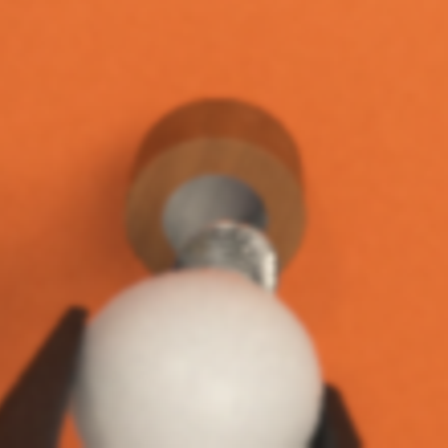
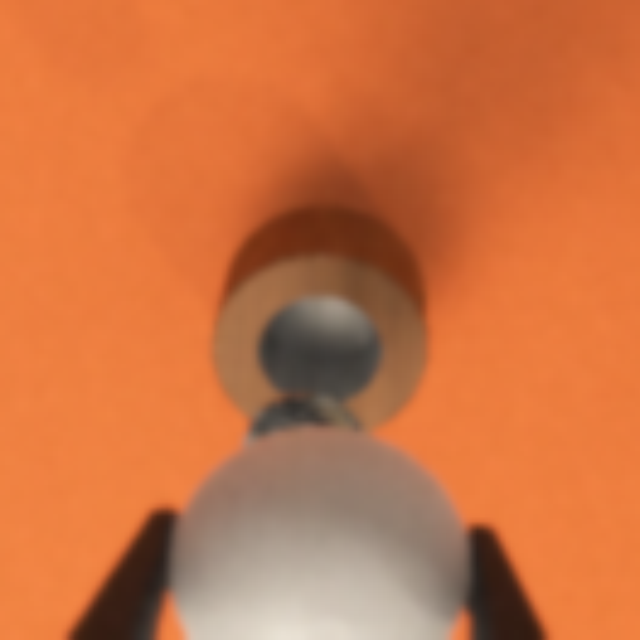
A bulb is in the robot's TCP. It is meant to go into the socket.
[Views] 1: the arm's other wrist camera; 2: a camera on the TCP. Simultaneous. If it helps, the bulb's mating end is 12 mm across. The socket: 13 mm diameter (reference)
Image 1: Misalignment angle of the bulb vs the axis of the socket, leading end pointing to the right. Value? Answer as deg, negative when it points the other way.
6
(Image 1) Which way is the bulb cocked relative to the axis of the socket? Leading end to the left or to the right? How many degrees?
right, 6°
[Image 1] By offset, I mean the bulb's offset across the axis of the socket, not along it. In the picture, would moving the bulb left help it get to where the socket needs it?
Yes
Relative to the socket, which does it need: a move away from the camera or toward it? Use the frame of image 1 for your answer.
away
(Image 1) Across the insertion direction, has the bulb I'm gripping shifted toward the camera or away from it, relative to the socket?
It has shifted toward the camera.
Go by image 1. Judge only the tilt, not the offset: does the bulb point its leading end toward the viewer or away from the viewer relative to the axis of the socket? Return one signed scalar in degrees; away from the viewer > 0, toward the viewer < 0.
-3
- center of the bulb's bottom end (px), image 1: (228, 264)
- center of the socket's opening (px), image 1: (215, 220)
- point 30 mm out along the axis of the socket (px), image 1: (209, 335)
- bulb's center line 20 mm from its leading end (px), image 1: (203, 355)
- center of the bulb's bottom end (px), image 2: (302, 445)
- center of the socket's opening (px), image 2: (319, 352)
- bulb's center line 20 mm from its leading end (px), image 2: (314, 533)
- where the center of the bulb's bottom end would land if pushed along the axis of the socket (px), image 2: (309, 373)
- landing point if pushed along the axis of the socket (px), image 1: (229, 205)
